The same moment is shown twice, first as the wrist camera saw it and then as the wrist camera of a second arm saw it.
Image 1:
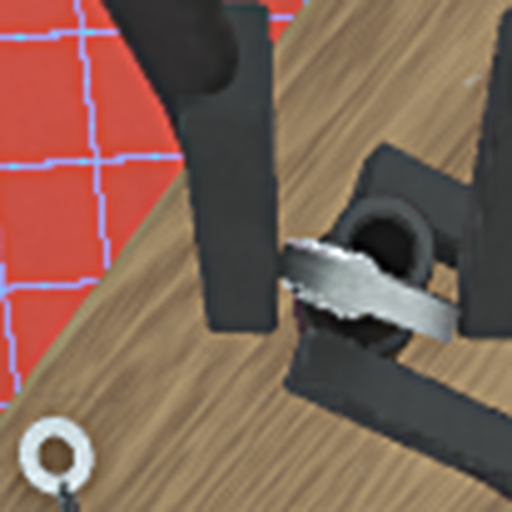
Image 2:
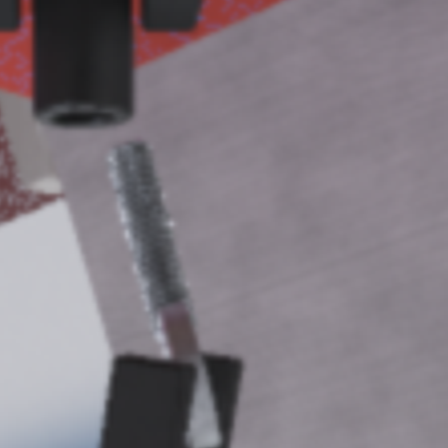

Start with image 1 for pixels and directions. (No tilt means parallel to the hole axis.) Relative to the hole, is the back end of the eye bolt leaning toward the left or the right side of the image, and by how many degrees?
Toward the right side, 7 degrees
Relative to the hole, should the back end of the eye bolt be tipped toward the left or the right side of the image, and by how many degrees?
Toward the left side, 7 degrees
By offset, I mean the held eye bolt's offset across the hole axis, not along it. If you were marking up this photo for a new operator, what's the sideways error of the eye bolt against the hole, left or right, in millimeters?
Left, 7.8 mm
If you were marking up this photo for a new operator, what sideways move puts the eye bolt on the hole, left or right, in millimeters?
Right, 7.8 mm
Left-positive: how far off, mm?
7.8 mm
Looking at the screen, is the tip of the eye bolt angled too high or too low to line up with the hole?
Too high
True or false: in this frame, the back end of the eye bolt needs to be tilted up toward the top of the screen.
True
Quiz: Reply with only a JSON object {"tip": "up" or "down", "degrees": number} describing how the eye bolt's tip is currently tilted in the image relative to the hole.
{"tip": "up", "degrees": 17}
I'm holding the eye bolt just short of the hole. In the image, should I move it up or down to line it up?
up
